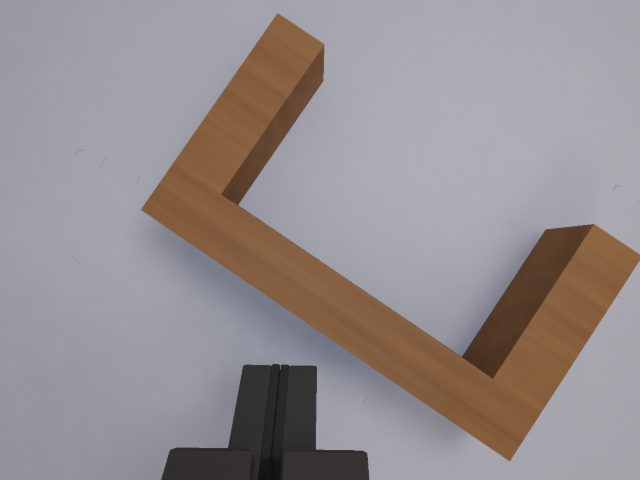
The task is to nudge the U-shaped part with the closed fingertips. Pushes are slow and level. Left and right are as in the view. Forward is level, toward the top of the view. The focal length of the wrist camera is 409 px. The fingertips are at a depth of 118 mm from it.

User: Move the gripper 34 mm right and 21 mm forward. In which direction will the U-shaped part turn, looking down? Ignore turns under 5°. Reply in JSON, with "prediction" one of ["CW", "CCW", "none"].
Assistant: {"prediction": "CCW"}

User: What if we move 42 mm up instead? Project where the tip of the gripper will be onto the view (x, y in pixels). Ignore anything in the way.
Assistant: [261, 457]
